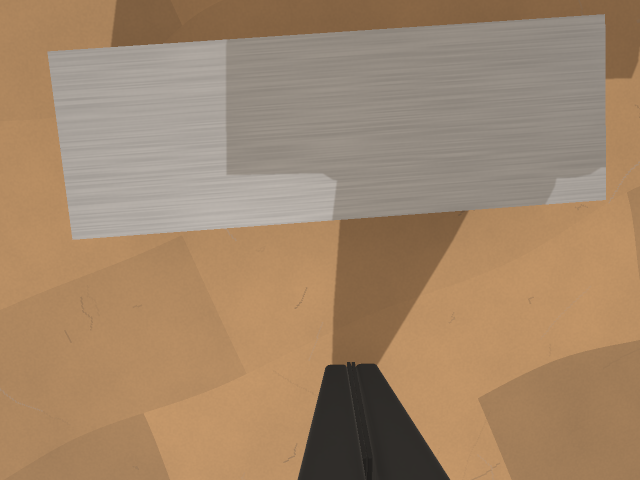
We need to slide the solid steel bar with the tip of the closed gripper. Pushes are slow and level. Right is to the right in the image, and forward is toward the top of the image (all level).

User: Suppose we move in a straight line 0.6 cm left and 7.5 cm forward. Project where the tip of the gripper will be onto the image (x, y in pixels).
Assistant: [330, 114]

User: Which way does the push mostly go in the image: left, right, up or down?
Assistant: up

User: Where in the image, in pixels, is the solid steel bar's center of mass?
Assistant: [332, 137]

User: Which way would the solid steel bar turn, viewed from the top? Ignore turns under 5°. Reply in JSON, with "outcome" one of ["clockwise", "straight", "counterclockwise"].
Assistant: {"outcome": "straight"}

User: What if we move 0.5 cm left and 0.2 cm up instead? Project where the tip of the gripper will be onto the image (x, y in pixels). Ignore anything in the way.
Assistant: [334, 389]
